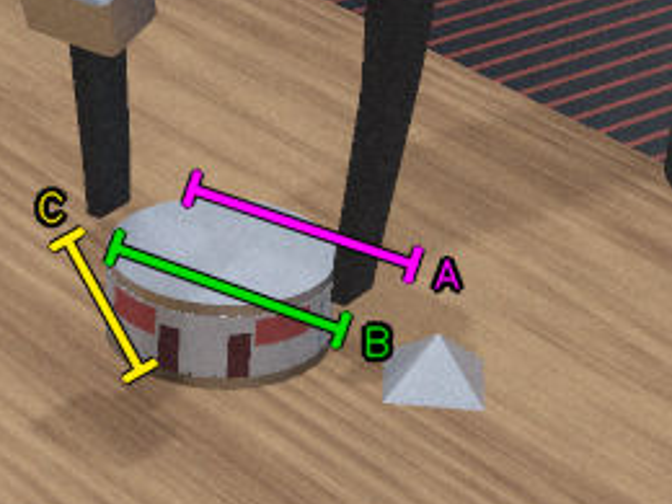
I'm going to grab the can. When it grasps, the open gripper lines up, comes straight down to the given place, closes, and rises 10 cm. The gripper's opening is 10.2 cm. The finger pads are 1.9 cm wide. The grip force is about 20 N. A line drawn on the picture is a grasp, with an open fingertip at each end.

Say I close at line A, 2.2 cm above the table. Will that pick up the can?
No
